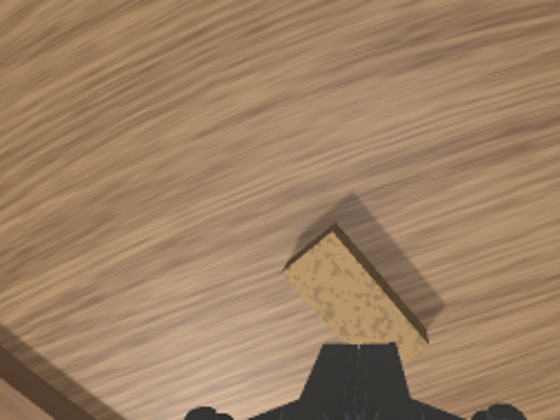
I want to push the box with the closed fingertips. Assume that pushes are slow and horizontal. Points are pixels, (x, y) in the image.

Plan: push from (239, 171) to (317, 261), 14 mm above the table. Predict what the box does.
It slides along with almost no turn.
